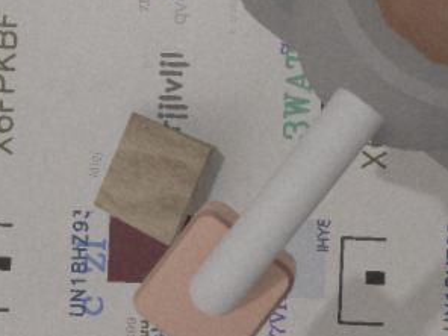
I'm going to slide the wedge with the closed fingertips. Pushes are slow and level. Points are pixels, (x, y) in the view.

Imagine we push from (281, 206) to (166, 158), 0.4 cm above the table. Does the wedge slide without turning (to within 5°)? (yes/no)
no

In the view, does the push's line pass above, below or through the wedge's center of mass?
Above it

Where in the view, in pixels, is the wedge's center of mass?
(163, 181)

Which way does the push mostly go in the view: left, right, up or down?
left
